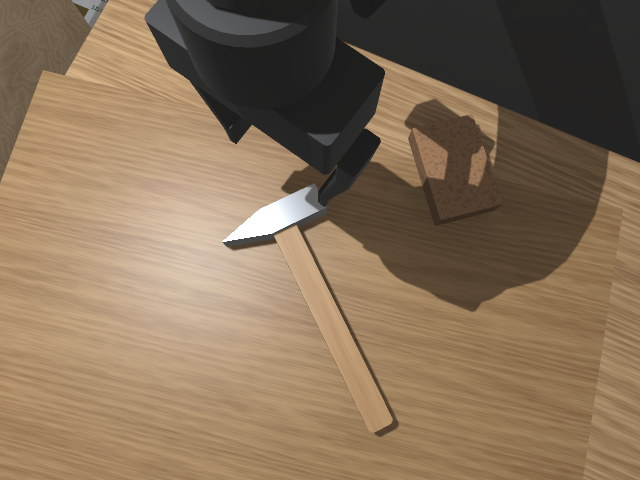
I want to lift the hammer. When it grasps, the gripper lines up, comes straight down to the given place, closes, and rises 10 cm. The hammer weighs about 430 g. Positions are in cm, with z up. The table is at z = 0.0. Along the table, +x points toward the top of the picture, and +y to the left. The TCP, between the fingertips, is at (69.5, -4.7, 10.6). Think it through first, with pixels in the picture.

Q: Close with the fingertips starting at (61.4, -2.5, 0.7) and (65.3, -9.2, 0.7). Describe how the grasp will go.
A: Open fingertips: (265, 282) and (338, 240)
Their height above the table: 0.7 cm
Way in: clear.
The fingers overlap it by 1.2 cm from their tips.
Width at the pads: 2.2 cm
Once gripped, the pads press on it head-on.
Weight: about 430 g
Center of mass: (287, 229), 3.2 cm horizontally from the middle of where it's gripped
The pads can hold that.
Answer: It's held firmly, and lifts cleanly.
